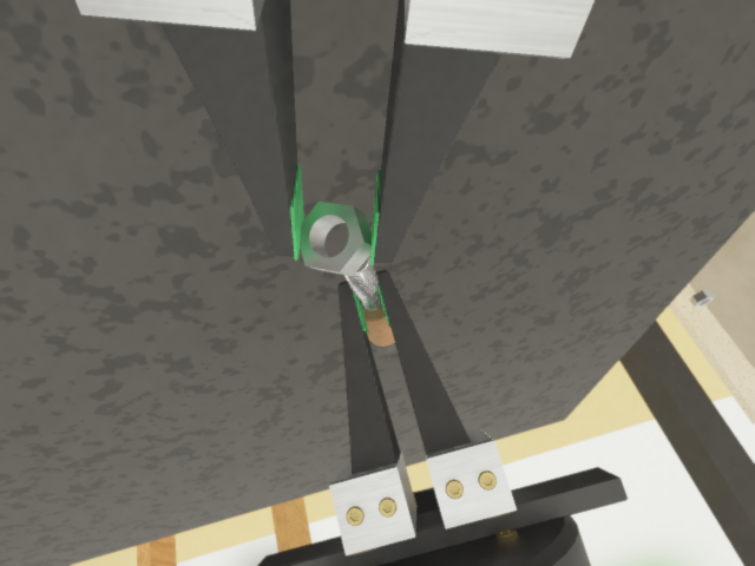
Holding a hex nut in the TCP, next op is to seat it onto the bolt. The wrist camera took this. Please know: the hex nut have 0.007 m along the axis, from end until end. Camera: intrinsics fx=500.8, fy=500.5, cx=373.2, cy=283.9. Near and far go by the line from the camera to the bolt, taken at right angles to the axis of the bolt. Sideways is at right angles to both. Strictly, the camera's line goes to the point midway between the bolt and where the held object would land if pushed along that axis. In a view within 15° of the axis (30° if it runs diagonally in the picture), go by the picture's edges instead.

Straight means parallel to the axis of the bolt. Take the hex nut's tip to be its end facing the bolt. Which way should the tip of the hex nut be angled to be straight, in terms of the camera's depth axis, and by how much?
Toward the camera, 8°

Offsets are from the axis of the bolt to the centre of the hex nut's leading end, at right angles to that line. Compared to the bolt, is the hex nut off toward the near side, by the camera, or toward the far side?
Toward the near side, 5.9 mm.

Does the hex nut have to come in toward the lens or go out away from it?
out

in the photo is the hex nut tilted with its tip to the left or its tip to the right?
right

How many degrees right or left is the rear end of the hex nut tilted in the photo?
17° left.
